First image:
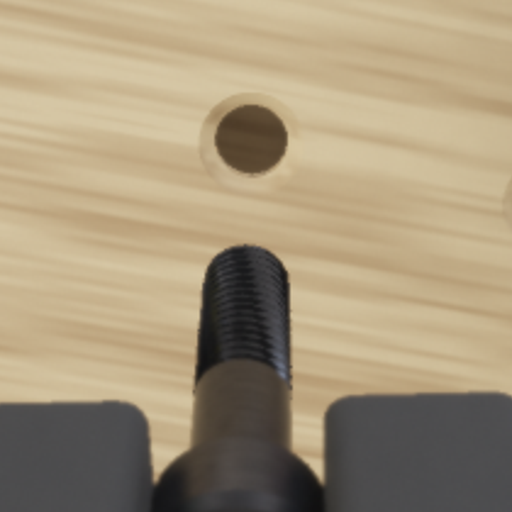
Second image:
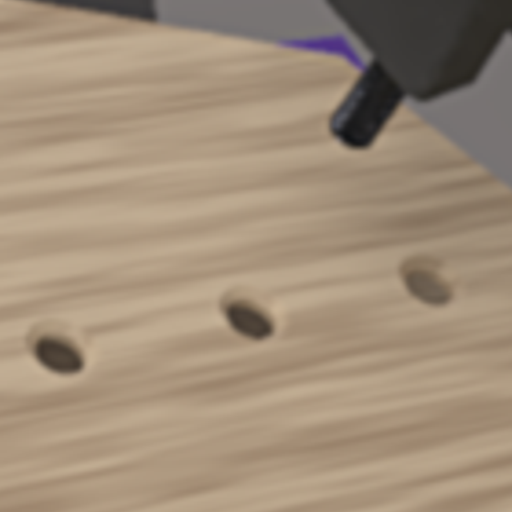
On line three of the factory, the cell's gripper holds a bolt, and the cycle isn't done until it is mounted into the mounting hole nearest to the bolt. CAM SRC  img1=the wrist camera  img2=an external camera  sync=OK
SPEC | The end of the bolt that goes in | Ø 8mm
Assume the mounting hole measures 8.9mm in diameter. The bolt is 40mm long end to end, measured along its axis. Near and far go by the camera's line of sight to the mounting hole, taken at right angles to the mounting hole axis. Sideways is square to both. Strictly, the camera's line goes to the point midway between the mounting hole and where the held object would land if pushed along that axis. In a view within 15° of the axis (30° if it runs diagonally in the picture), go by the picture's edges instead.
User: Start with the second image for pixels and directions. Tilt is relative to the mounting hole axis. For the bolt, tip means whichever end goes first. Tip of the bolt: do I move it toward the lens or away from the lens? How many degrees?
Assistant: Toward the lens, 4°

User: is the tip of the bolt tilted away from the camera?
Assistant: yes

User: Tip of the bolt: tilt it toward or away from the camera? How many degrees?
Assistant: Toward, 4°

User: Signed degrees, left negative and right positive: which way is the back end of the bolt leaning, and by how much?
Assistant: +6°

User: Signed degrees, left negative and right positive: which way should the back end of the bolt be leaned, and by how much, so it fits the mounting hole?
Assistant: -6°
